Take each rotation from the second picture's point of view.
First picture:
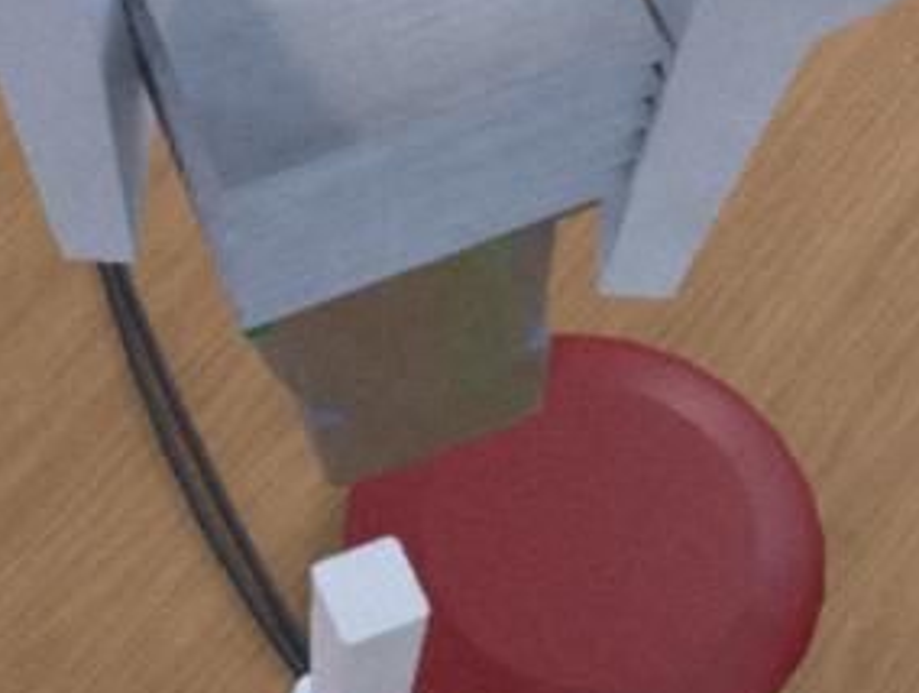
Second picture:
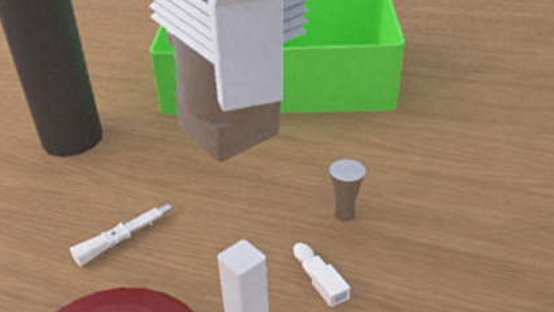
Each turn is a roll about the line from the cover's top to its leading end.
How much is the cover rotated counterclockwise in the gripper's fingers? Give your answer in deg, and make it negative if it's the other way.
24
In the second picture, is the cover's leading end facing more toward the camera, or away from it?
away
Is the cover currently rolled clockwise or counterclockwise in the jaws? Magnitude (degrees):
counterclockwise, 24 degrees
